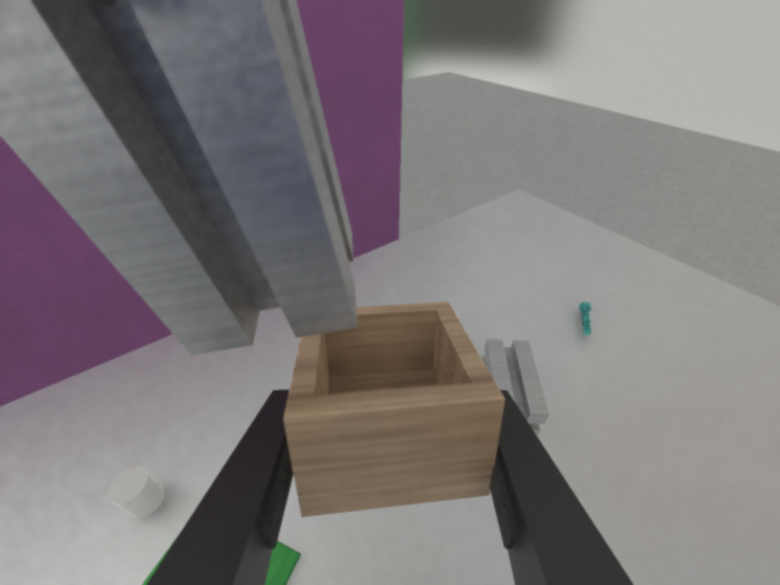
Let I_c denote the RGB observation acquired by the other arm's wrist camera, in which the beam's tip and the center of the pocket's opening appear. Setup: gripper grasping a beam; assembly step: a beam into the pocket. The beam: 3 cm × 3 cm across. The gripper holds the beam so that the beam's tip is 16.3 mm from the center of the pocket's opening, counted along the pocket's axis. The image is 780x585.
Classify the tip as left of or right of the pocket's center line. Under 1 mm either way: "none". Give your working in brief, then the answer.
Tip at (283, 284), pocket at (386, 344)
Gap along the axis ≈ 16.3 mm
Pushed straight in, it lands at (293, 350)
Its miss has a component of 93.1 px left
Scale that way ≈ 4.41 px/mm
Offset = 93.1 / 4.41 = 21.1 mm
Final answer: Left
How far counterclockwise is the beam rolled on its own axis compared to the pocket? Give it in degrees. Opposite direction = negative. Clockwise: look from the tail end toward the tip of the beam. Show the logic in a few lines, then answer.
Across its tip, its midline runs from (212, 296) to (354, 272)
Matched to the pocket, that would run from (211, 297) to (354, 271)
So it's rolled about 1° clockwise
Final answer: -1
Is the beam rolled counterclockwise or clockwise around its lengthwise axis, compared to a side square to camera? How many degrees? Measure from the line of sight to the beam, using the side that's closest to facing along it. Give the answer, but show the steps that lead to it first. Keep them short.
Across its tip, its midline runs from (212, 296) to (354, 272)
Square to the camera, that would run from (210, 315) to (348, 257)
So it's rolled about 21° clockwise
Final answer: 21° clockwise
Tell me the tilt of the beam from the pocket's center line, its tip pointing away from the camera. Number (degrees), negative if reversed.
18
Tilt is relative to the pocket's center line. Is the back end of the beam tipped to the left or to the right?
left
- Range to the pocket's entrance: 8.4 cm
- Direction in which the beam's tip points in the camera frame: [0.12, 0.71, 0.70]
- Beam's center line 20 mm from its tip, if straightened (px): (268, 185)
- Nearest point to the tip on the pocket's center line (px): (384, 280)
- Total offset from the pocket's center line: 21.2 mm
